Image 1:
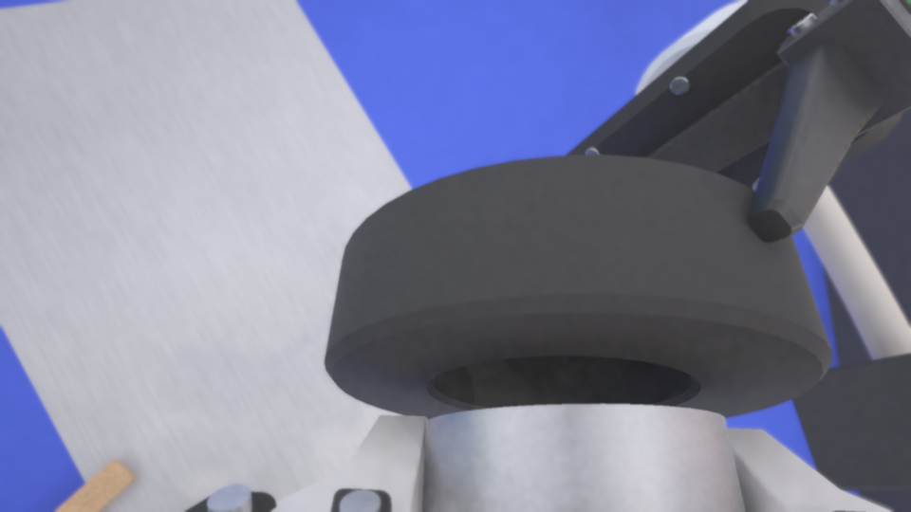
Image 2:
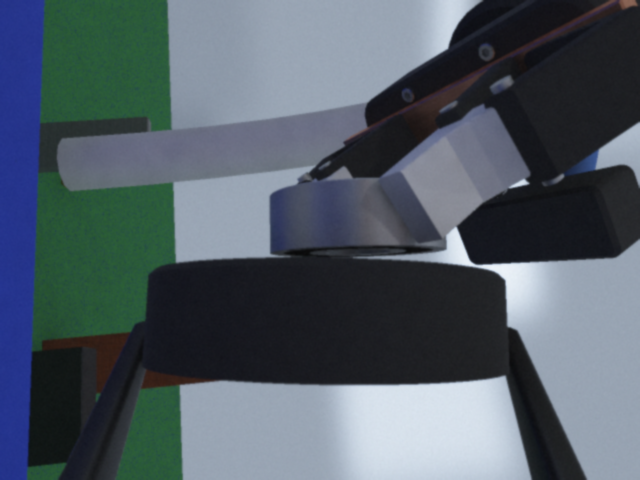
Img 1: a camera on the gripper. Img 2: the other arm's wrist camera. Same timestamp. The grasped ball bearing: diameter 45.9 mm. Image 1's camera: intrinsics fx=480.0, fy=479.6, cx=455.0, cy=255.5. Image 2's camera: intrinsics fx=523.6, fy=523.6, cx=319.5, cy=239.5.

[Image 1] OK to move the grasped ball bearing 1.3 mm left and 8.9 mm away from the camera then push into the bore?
No. Tilt the grasped ball bearing's tail end 3.7° toward the camera, pivoting on its leading end. Then make that move, and push it straight in.
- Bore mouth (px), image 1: [556, 394]
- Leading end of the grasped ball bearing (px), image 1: [566, 425]
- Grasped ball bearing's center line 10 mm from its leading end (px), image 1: [572, 493]
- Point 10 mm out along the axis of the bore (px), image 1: [560, 452]
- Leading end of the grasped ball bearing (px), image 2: [357, 252]
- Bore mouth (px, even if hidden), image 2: [328, 276]
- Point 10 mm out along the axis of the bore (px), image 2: [328, 237]
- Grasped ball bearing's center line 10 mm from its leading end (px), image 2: [356, 214]
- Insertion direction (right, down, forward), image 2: [-0.02, 0.99, -0.15]
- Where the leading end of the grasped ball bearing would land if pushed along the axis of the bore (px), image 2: [357, 278]
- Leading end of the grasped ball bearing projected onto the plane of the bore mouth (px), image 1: [563, 382]

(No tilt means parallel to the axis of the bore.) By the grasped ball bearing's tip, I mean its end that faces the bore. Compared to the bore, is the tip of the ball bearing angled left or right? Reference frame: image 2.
Right.

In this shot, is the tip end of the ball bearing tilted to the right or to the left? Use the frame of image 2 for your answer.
It's tilted to the right.
